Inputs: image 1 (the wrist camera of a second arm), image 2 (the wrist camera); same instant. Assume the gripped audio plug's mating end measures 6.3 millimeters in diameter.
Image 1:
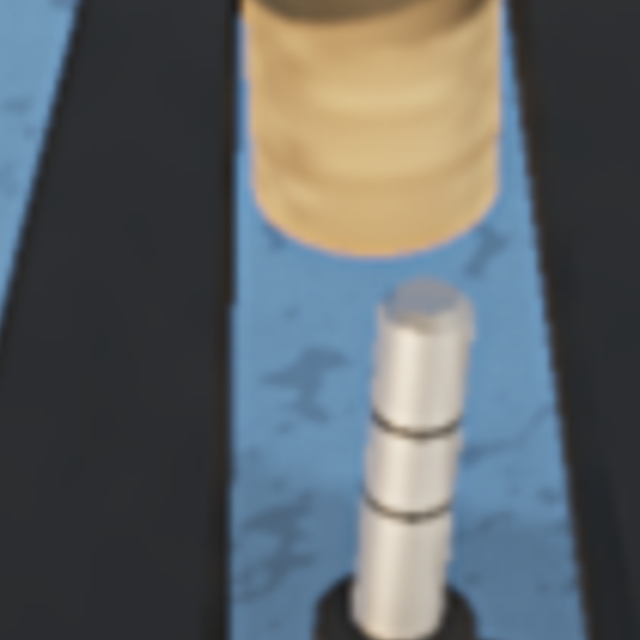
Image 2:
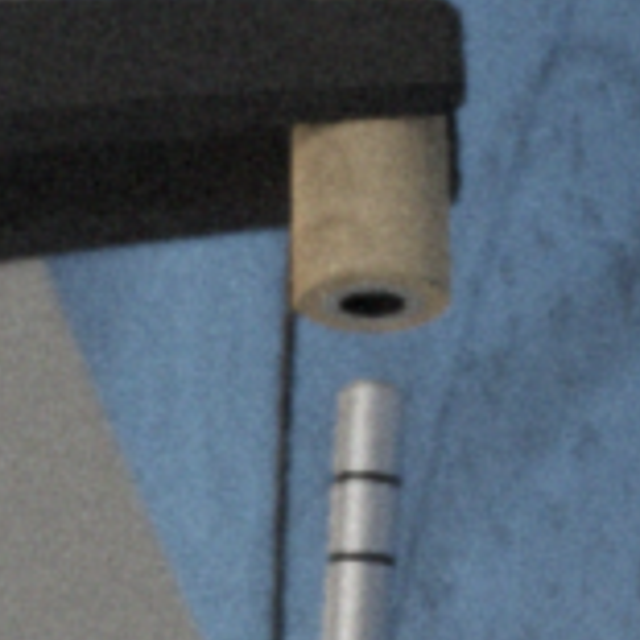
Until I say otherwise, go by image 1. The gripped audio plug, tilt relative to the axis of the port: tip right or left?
right
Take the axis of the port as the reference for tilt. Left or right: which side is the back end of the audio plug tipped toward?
Left
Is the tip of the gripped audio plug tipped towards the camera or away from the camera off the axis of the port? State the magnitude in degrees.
away, 4.8°
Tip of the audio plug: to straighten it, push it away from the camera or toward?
Toward
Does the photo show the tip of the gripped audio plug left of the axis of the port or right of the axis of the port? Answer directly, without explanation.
right
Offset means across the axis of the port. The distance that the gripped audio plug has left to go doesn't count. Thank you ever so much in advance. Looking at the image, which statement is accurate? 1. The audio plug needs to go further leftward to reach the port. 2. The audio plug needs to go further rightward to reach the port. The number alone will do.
1
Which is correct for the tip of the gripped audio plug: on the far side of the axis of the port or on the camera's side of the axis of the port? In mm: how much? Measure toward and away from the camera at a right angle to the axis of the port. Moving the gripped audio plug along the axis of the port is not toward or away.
far side, 0.1 mm
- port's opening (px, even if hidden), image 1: [376, 183]
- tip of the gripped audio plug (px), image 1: [427, 296]
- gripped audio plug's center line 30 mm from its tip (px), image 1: [395, 620]
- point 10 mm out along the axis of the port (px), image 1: [378, 300]
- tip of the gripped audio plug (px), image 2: [374, 385]
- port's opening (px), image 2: [372, 304]
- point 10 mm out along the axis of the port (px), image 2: [374, 399]
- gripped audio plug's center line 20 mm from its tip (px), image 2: [360, 594]
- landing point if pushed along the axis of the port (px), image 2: [372, 291]
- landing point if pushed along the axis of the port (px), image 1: [427, 181]
